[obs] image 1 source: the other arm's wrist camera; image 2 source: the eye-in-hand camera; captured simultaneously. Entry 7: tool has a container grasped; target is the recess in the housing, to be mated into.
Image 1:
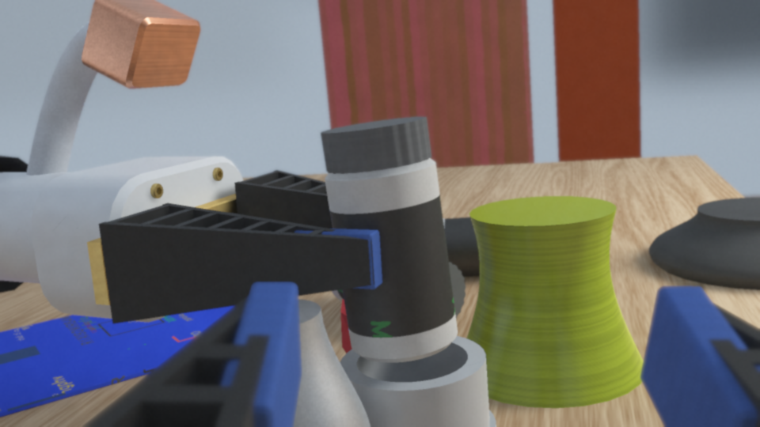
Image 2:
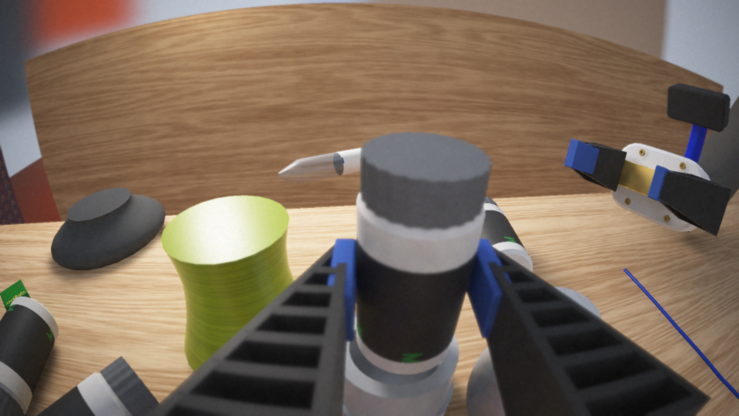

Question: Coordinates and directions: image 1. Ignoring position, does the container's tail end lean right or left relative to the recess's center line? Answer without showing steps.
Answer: Left
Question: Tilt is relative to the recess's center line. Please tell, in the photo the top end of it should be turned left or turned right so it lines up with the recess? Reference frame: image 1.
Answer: right
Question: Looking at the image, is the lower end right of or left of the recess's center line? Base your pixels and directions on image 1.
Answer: Left
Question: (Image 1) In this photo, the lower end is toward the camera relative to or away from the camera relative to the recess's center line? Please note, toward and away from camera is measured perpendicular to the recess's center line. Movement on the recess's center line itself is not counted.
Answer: Toward
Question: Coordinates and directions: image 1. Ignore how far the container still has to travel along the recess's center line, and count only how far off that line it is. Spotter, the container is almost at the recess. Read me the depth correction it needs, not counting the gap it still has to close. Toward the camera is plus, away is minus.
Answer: -1 mm
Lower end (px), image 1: [405, 343]
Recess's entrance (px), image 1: [412, 358]
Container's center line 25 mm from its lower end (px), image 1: [394, 268]
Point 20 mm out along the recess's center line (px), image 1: [407, 299]
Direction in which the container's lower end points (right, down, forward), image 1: [0.14, 0.97, 0.19]
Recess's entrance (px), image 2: [397, 346]
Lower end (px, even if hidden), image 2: [403, 338]
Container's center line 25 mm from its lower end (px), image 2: [410, 289]
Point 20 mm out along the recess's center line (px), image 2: [400, 308]
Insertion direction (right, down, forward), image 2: [-0.01, 0.89, 0.46]
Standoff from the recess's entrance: 6 mm
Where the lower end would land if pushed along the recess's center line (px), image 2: [402, 348]
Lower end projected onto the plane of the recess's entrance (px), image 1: [406, 360]
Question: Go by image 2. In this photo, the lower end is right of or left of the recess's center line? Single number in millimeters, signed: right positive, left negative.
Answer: 2
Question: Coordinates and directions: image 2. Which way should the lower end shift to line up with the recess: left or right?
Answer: Left
